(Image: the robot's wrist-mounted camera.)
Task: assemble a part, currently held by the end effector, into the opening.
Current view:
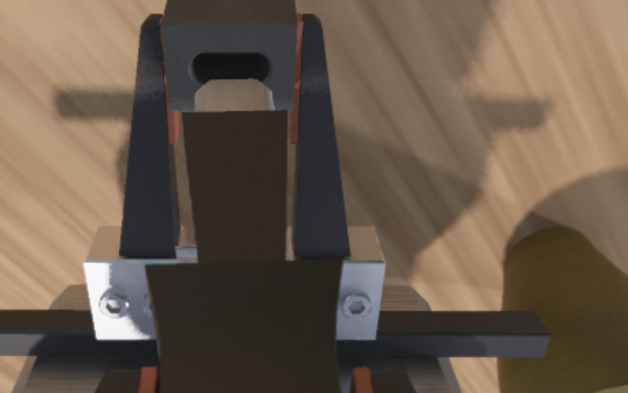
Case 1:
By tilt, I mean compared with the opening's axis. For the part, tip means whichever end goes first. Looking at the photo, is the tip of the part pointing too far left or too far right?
It's pointing too far left.
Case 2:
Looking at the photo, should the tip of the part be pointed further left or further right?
It should be pointed further right.
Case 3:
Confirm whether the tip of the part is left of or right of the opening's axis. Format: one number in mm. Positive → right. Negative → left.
0.6
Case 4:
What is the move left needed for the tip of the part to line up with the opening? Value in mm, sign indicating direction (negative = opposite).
0.6
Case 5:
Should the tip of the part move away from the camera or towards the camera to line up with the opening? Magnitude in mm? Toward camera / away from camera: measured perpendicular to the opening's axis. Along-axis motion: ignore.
2.3 mm away
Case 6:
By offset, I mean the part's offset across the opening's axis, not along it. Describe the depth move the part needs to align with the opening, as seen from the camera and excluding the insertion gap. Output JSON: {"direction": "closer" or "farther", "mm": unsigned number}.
{"direction": "farther", "mm": 2.3}
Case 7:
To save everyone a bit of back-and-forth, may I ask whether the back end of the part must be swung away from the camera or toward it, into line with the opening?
Toward
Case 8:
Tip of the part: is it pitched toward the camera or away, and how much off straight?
Toward, 3.3°
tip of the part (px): (233, 88)
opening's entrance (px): (230, 70)
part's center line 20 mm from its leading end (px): (237, 179)
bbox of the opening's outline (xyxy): [190, 53, 269, 85]
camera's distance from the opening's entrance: 11.0 cm
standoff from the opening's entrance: 11.1 mm
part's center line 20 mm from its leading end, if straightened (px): (228, 169)
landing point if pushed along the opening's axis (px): (235, 53)
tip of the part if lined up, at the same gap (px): (227, 106)
